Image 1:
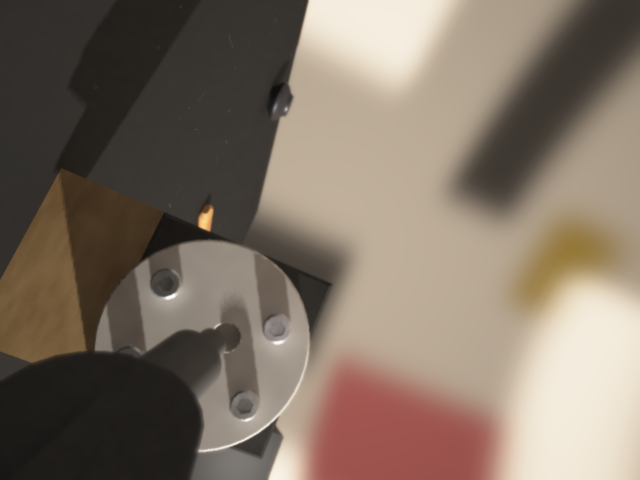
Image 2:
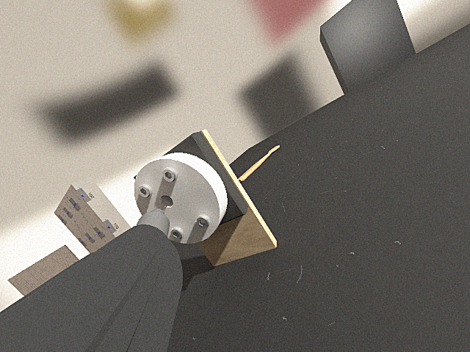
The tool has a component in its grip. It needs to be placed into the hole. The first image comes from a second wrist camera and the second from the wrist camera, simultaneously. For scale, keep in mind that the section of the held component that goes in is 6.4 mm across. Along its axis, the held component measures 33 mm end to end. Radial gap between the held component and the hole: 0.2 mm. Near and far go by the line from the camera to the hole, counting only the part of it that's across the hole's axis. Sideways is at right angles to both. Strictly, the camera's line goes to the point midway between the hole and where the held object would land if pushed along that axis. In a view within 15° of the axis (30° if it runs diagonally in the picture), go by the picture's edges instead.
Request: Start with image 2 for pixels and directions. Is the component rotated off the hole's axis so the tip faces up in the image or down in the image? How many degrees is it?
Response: Up, 18°

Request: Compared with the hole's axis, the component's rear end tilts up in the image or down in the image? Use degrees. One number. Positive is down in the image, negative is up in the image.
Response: 18

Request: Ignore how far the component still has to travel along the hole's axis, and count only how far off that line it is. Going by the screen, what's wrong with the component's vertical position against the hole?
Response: It's low

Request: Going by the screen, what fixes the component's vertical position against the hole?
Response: Bring it higher

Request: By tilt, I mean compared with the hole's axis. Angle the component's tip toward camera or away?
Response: toward

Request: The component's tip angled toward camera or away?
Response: away
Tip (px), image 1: (213, 341)
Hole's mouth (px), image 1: (225, 337)
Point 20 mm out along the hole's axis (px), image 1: (216, 356)
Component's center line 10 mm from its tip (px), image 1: (184, 366)
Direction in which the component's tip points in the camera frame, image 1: [0.24, -0.19, 0.95]
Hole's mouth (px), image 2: (166, 201)
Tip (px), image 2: (157, 214)
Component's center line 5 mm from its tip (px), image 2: (155, 220)
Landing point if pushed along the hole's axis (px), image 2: (169, 204)
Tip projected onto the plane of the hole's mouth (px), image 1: (217, 334)

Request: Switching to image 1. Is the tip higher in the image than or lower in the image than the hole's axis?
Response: Higher

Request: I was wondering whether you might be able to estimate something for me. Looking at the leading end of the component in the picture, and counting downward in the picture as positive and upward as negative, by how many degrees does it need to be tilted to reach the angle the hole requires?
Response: +16°

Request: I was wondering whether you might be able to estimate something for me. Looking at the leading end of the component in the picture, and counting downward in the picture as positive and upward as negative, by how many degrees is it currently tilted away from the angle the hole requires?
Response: -16°
